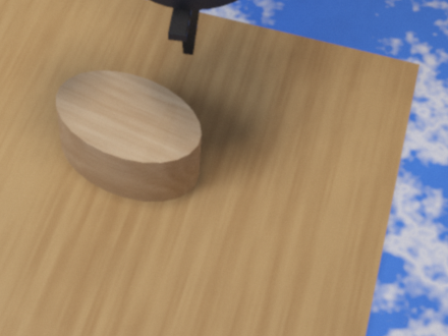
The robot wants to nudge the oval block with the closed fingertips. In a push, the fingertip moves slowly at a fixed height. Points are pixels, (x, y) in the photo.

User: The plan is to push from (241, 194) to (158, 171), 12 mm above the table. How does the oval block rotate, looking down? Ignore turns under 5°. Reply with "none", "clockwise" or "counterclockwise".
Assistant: clockwise
